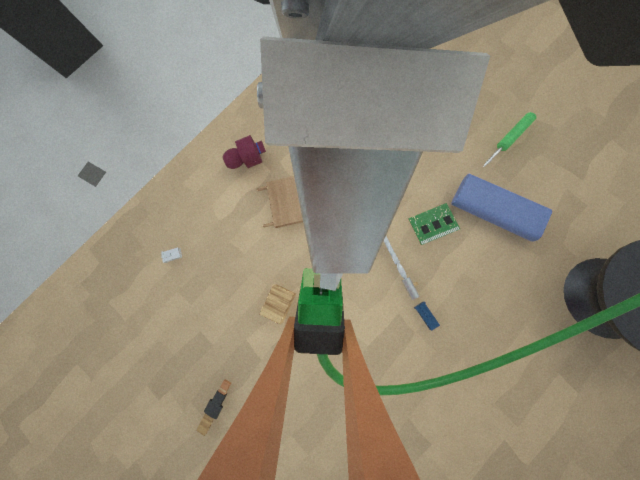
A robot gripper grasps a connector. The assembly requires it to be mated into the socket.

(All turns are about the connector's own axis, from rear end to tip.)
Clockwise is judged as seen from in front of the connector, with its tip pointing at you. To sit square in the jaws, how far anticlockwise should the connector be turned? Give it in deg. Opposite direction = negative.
-22
